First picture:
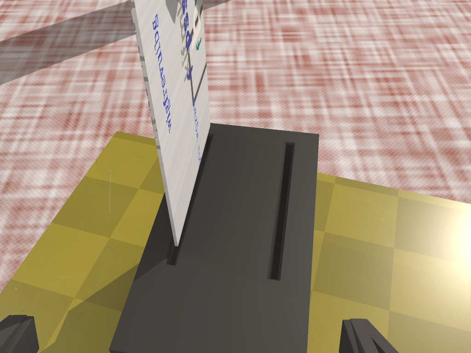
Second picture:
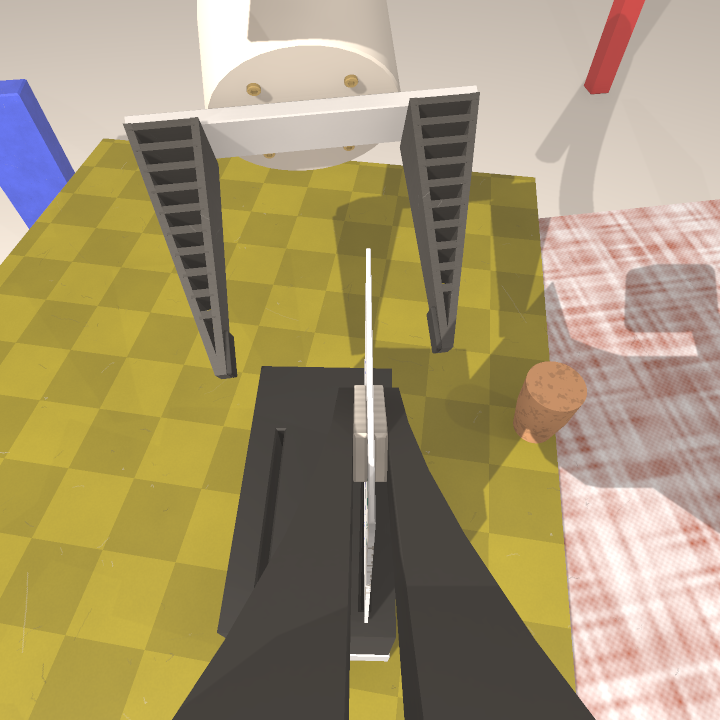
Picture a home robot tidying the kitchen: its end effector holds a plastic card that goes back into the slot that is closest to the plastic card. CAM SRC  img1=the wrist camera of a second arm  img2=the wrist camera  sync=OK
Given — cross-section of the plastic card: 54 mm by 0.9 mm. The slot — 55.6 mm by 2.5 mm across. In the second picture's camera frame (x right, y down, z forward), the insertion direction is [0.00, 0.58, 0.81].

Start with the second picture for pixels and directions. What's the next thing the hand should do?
Shift the plastic card 4.3 mm away from the viewer. Then guide it straight in.
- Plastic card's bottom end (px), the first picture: [194, 178]
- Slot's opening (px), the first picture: [191, 191]
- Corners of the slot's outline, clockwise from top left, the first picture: [205, 134], [212, 135], [174, 264], [165, 263]
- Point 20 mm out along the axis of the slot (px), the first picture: [186, 146]
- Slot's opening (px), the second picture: [366, 511]
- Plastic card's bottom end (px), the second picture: [365, 524]
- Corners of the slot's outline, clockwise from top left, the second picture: [363, 431], [371, 431], [369, 609], [360, 609]
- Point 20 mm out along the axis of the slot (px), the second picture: [366, 487]
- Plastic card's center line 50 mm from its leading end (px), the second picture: [367, 453]
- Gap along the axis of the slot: 1.3 mm
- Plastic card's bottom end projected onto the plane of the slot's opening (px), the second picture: [365, 525]
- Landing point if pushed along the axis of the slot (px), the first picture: [195, 181]
